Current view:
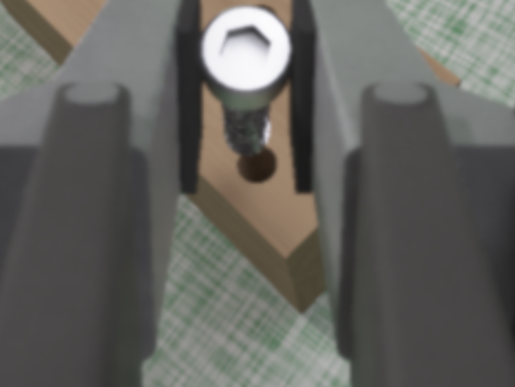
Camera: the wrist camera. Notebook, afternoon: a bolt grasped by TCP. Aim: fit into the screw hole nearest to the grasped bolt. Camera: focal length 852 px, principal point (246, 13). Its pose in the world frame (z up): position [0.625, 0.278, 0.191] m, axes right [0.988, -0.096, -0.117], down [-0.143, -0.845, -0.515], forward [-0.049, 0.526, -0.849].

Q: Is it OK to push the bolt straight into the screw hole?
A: No. Tilt the bolt's top 4 deg to the left and 11 deg away from the viewer, pivoting on its leading end. Move the bolt 0.5 mm to the right and 1.7 mm away from the viewer. Then push it straight in.
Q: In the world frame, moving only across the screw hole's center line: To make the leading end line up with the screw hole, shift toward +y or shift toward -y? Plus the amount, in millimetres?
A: +y, 1.8 mm
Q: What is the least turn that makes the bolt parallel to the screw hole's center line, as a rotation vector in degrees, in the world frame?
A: [-10, -6, 0]
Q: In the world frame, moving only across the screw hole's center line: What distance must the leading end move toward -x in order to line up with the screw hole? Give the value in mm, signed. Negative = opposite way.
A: -0.2
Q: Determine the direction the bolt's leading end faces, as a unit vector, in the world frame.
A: [-0.10, 0.17, -0.98]
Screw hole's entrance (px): (257, 163)
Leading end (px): (246, 135)
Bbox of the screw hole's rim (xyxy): [236, 144, 277, 183]
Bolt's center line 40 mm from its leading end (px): (246, 64)
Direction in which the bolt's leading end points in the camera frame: [0.00, 0.37, 0.93]
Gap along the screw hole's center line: 18.7 mm
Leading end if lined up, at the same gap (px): (246, 126)
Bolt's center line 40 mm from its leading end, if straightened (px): (212, 22)
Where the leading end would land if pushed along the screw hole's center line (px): (257, 172)
